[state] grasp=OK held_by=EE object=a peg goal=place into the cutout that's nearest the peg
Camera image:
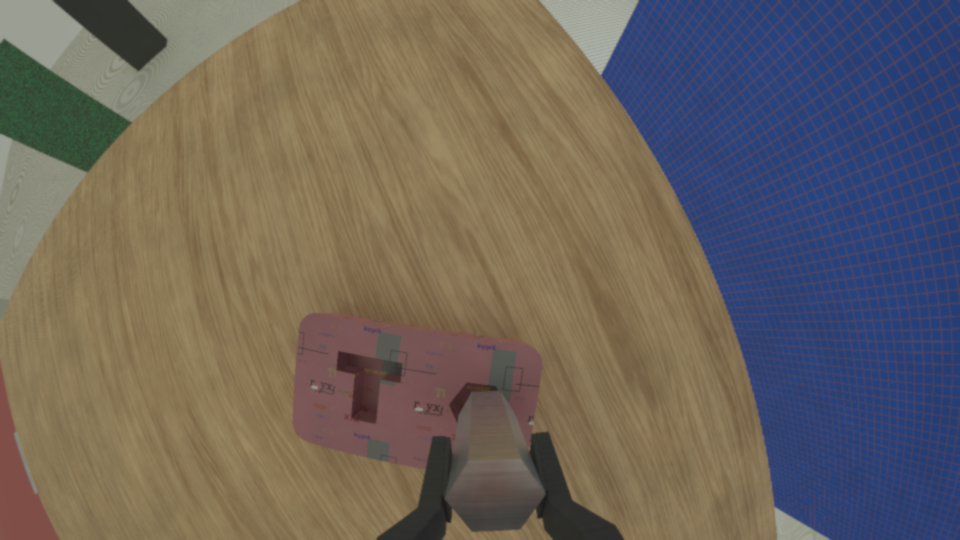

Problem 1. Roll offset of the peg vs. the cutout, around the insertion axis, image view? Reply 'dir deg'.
ccw 9
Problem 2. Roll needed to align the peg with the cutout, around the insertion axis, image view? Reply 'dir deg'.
cw 9
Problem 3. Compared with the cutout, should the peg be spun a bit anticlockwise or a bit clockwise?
clockwise
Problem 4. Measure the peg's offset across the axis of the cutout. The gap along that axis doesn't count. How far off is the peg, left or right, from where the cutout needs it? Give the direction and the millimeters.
4.2 mm right
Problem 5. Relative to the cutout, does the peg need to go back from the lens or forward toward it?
Forward toward the lens, 1.0 mm.
